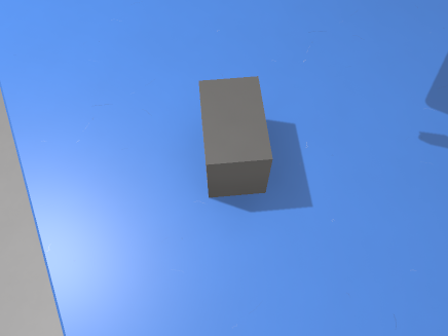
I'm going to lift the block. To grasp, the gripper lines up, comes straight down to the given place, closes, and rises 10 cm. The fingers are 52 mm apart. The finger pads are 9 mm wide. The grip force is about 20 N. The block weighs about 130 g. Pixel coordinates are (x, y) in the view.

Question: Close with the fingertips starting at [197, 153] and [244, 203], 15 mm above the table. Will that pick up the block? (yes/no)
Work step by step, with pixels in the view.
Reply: Way in: clear.
The fingers overlap it by 35 mm from their tips.
They meet a corner or a slope.
That's too steep for friction to hold.
Answer: no
